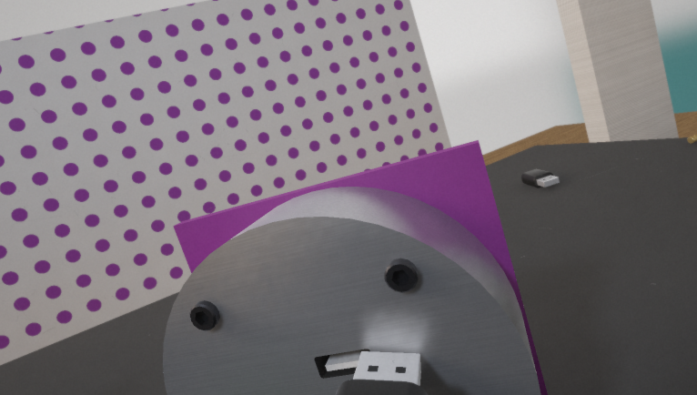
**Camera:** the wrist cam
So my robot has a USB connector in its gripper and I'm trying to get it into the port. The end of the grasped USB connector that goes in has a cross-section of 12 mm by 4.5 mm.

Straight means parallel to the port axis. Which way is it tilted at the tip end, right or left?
left

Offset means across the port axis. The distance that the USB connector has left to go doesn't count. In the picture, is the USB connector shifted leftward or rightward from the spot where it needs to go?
It's shifted rightward.

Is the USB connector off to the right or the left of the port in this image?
The right

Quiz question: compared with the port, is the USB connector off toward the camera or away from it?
Toward it

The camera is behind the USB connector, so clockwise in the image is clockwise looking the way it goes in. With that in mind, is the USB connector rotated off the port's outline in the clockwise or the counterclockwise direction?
It's rotated off in the clockwise direction.

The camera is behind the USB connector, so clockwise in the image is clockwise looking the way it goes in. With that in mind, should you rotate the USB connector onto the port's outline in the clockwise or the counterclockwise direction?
Rotate it in the counterclockwise direction.

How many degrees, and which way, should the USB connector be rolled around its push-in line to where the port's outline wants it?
13° counterclockwise.
